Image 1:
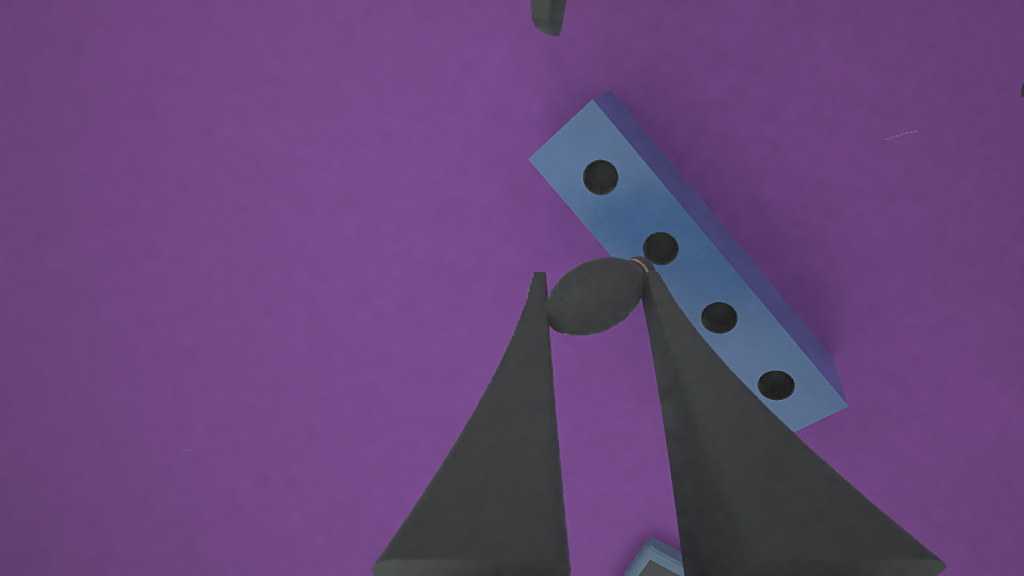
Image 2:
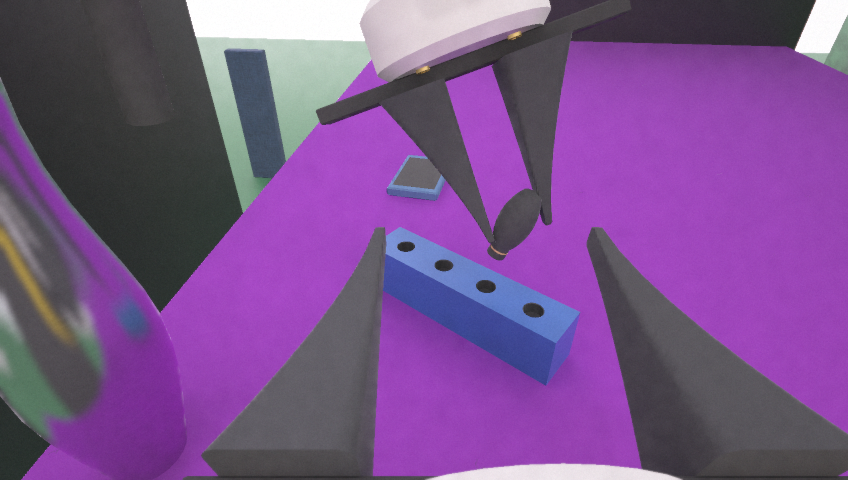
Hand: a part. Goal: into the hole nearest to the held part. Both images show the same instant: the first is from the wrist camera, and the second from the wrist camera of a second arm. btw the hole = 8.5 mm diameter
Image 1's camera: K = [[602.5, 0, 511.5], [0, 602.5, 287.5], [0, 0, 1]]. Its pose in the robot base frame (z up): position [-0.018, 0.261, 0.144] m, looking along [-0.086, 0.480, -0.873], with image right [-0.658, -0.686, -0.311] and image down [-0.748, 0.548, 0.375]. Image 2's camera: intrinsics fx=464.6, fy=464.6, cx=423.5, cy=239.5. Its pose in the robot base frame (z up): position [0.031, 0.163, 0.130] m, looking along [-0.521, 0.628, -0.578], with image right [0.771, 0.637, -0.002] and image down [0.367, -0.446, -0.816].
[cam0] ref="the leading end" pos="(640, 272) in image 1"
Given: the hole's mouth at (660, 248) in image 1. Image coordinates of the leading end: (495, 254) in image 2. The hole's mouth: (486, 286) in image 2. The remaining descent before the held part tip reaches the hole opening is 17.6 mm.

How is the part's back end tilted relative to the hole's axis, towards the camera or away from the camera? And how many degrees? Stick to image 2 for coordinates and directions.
away, 5.7°
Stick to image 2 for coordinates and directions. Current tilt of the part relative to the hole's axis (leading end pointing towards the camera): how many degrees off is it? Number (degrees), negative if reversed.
5.7
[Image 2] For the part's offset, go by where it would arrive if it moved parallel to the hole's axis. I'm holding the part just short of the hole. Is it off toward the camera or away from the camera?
It's off away from the camera.
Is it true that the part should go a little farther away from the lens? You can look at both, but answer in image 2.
No
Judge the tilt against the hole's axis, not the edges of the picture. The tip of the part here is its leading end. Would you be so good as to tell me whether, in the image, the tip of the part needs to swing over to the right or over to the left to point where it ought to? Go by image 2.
It needs to swing 22.0° over to the right.
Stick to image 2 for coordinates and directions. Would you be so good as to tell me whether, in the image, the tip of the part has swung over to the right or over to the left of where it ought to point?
It has swung 22.0° over to the left.
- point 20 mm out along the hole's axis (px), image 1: (652, 276)
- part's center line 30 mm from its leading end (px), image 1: (565, 311)
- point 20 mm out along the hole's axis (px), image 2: (489, 250)
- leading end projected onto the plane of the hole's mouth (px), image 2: (492, 285)
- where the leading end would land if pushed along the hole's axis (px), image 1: (649, 248)
